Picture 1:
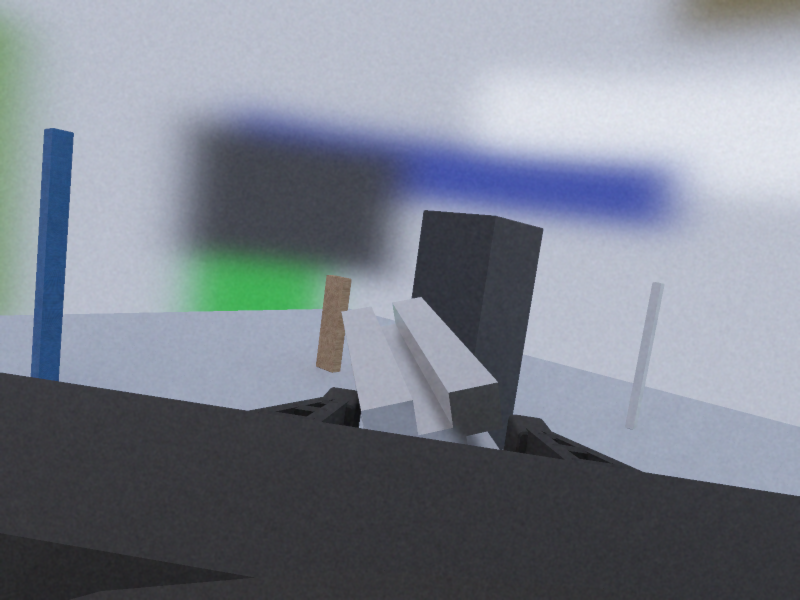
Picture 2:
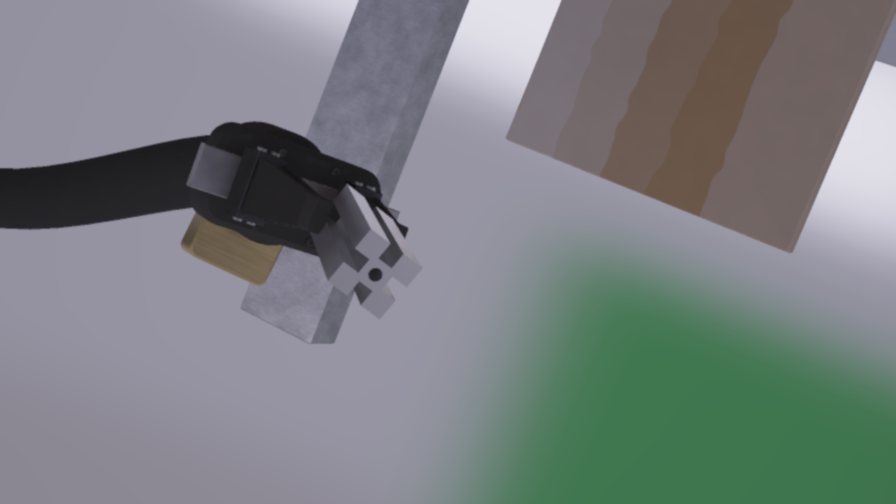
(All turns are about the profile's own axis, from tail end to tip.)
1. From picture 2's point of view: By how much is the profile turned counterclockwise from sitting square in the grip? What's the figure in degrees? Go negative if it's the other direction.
-16
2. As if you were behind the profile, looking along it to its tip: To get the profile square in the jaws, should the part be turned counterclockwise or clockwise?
Clockwise
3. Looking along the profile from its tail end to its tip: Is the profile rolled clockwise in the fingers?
No
